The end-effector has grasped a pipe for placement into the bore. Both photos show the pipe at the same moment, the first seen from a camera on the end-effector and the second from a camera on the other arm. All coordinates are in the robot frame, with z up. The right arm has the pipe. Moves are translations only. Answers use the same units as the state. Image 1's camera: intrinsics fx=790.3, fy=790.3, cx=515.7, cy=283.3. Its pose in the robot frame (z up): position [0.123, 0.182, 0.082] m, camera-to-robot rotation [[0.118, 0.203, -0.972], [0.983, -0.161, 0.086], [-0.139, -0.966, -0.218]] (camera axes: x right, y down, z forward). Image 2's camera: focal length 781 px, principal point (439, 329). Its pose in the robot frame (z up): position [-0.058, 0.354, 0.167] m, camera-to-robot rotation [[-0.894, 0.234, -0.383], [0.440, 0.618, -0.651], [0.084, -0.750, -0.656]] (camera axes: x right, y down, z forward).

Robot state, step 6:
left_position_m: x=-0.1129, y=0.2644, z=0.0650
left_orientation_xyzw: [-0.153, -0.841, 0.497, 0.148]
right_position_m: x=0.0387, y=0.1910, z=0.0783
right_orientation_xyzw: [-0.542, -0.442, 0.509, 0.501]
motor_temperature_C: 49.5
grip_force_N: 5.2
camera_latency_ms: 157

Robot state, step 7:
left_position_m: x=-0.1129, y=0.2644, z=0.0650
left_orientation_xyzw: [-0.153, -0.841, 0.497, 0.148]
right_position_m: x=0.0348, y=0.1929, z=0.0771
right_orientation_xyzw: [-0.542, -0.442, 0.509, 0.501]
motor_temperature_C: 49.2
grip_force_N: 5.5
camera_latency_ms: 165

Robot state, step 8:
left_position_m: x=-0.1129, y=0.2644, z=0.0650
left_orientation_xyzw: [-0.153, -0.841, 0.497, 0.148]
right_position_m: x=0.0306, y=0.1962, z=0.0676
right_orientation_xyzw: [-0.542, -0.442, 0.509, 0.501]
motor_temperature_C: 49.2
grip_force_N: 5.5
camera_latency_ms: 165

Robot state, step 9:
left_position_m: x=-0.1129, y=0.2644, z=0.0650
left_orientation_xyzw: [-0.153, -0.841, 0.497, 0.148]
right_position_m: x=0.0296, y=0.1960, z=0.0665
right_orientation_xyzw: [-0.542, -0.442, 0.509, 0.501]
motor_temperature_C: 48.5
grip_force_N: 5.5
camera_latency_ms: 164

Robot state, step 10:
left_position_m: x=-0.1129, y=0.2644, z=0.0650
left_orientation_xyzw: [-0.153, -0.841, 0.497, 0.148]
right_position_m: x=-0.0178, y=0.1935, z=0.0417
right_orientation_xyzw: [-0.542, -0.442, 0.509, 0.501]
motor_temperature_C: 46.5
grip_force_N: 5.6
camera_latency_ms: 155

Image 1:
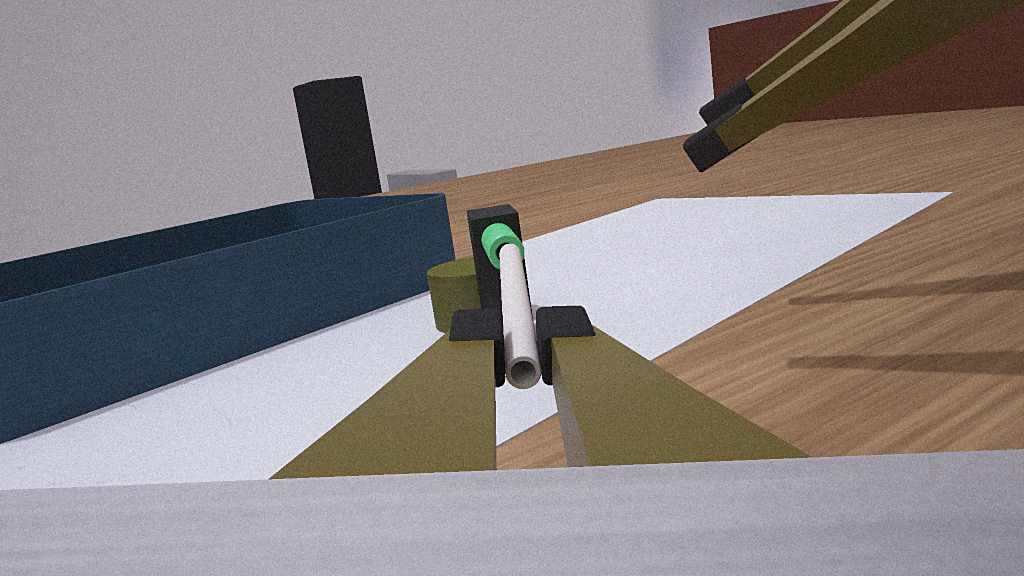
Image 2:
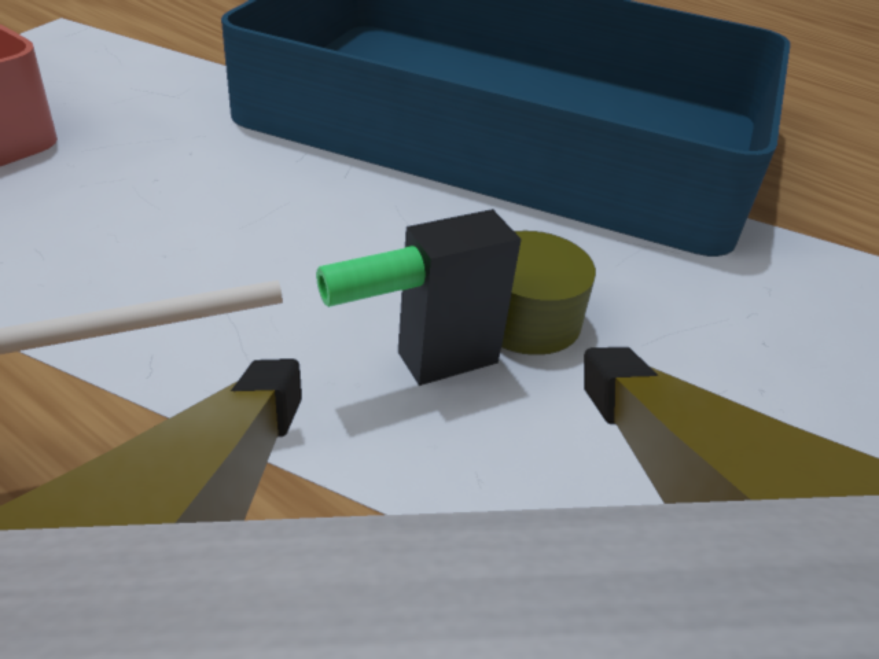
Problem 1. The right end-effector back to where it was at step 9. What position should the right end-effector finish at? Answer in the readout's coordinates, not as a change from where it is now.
x=0.0296, y=0.1960, z=0.0665
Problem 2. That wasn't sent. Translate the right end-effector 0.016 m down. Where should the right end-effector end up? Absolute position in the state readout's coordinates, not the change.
x=-0.0178, y=0.1935, z=0.0257
